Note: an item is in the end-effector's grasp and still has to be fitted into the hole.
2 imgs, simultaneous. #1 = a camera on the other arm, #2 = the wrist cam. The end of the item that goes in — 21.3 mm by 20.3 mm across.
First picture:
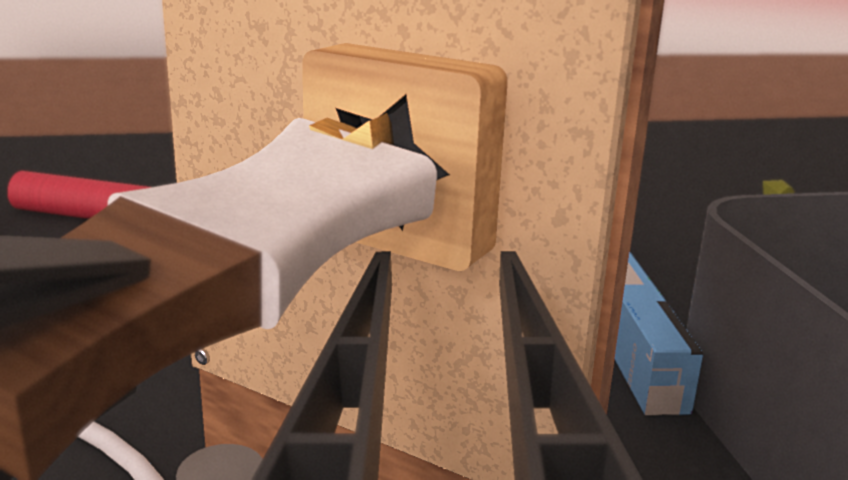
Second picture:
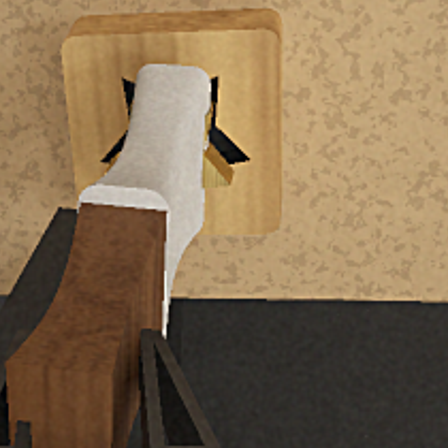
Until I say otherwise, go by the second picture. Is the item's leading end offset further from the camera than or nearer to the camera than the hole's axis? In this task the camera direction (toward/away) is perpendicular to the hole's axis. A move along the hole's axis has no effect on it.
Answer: nearer
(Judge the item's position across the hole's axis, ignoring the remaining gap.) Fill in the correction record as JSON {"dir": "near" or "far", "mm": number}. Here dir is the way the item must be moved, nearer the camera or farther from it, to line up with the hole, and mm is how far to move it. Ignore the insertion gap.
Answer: {"dir": "far", "mm": 1}
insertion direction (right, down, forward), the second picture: [0.19, -0.53, 0.83]
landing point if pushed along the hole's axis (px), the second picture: (177, 134)
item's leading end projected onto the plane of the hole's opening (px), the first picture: (381, 156)
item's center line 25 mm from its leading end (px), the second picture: (151, 206)
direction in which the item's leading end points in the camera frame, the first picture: [0.49, -0.36, 0.79]
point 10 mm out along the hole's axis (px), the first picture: (353, 174)
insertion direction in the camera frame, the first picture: [0.51, -0.31, 0.80]
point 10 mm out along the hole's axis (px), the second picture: (166, 163)
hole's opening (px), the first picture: (384, 160)
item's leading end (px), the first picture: (377, 157)
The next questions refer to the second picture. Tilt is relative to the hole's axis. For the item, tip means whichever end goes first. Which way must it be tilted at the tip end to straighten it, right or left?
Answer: left
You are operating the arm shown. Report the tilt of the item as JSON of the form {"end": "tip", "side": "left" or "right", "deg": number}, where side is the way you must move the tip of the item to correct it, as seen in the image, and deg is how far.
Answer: {"end": "tip", "side": "left", "deg": 2}
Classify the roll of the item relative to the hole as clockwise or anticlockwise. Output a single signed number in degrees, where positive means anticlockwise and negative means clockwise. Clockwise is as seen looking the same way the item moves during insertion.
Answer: -5
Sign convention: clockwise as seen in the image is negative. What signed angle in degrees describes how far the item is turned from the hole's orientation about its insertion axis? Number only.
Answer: -5
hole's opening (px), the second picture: (173, 138)
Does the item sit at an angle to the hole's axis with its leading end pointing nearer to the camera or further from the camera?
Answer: nearer
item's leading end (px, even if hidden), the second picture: (176, 137)
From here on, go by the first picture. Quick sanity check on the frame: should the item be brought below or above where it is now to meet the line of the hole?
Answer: Below
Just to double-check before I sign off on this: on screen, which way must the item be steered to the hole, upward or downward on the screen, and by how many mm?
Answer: Downward, 1 mm
